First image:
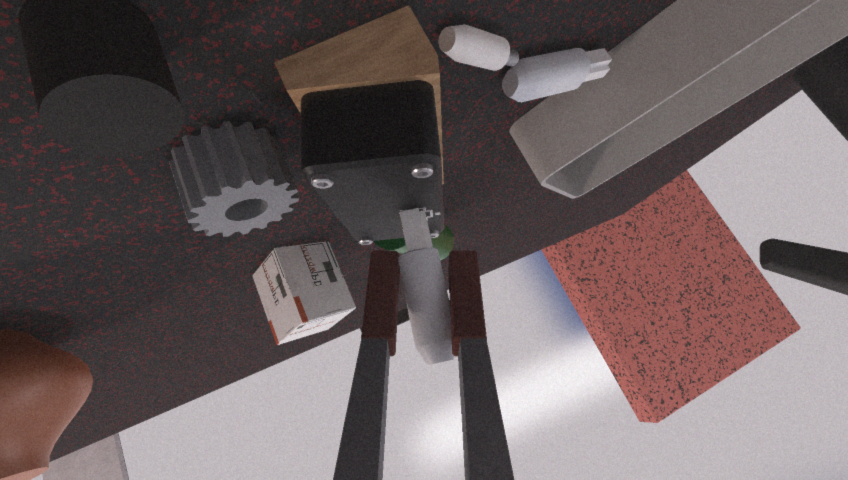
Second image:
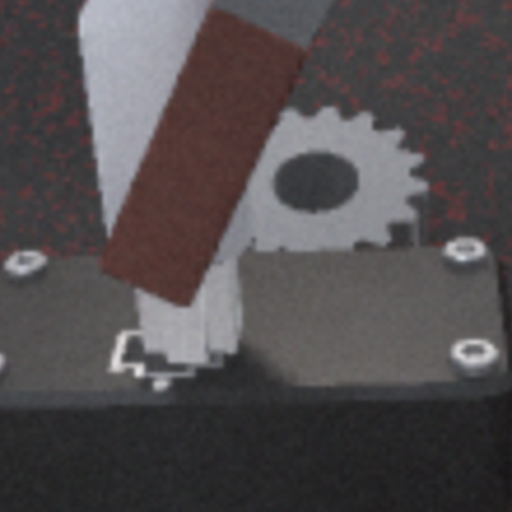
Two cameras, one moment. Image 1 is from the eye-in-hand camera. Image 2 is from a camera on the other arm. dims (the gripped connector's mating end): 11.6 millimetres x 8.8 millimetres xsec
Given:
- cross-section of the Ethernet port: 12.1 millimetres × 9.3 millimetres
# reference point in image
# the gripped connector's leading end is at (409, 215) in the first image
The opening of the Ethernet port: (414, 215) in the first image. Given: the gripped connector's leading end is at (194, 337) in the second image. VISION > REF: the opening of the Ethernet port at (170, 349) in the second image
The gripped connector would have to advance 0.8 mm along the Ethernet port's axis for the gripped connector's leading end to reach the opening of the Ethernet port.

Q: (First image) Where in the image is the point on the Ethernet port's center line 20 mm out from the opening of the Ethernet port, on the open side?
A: (418, 269)
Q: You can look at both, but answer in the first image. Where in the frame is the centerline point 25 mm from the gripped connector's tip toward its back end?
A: (423, 283)
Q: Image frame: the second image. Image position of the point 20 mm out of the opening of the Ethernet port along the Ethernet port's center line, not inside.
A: (154, 206)
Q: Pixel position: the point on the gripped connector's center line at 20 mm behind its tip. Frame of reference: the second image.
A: (178, 203)
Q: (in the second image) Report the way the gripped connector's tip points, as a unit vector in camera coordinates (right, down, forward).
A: [0.02, 0.84, 0.55]
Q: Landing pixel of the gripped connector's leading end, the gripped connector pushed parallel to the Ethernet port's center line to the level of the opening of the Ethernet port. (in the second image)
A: (194, 343)
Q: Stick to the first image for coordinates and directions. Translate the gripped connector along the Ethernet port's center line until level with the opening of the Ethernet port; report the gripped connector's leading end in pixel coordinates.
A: (409, 213)
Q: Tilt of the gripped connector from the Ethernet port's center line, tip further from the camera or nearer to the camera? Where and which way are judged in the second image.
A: further
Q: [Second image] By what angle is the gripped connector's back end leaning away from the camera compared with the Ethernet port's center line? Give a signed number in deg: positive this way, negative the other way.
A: -7
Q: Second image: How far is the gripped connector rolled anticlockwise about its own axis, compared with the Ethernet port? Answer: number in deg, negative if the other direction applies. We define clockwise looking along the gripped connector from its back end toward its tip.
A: -3
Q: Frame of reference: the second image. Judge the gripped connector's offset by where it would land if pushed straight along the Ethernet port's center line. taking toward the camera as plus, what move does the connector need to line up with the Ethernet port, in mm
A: +1.0 mm
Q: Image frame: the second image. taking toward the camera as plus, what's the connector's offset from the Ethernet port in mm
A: -1.0 mm
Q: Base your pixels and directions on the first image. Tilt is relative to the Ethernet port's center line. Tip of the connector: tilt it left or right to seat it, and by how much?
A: Right by 7°
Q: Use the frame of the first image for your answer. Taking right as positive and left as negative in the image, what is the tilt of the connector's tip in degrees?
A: -7°
